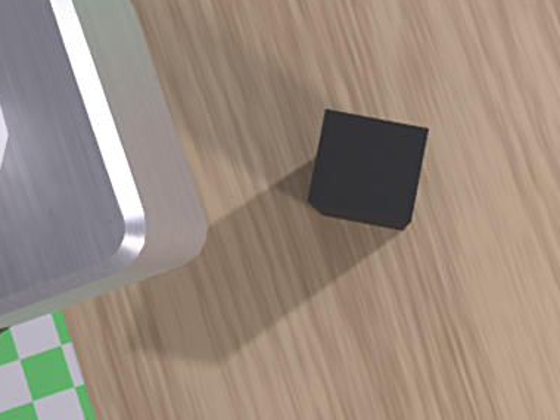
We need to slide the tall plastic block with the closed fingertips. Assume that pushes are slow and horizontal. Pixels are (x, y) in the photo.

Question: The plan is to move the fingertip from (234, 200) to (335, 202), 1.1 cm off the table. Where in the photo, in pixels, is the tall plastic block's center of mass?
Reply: (368, 177)

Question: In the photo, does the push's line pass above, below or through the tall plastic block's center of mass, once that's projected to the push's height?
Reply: Below it

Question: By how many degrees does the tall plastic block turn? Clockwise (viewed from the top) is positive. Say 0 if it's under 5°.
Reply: -14
